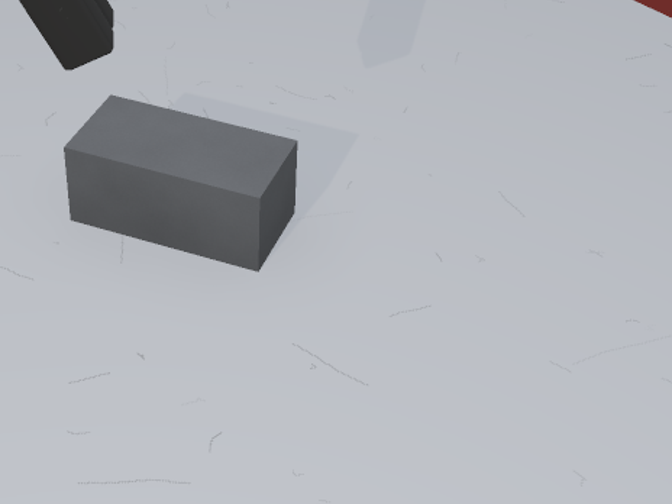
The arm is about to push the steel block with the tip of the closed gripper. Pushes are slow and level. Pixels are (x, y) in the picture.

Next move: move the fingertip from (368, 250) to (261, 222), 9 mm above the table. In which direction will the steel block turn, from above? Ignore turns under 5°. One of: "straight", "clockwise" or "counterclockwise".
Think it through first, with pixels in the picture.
In the picture, it goes mostly left.
The center of mass is at (182, 180). Projected to the push's height, it's at (183, 199).
The push's line passes through the center of mass.
Pushing left, through the center of mass, slides it with almost no turn.
Answer: straight
